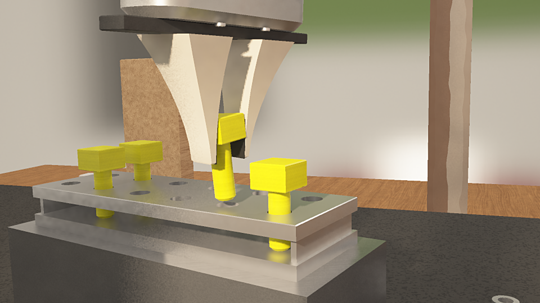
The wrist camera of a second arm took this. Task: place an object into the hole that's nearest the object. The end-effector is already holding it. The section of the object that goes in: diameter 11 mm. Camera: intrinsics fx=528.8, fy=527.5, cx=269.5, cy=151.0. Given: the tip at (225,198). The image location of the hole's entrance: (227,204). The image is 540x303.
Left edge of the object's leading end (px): (218,199)
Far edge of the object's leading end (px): (225,197)
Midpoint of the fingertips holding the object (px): (220,159)
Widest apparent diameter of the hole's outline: 23 px
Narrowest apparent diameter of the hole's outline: 5 px
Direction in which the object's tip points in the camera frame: [0.10, 0.98, 0.18]
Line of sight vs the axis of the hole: 77 degrees
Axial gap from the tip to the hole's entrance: 3.3 mm
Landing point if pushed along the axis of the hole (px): (226,204)

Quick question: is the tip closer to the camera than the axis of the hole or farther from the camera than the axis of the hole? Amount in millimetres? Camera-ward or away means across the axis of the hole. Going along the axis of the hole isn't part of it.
Unclear from this view: probably between 5.0 mm closer and 6.0 mm farther. A closer look or another angle would help.

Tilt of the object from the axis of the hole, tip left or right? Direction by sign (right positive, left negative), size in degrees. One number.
4
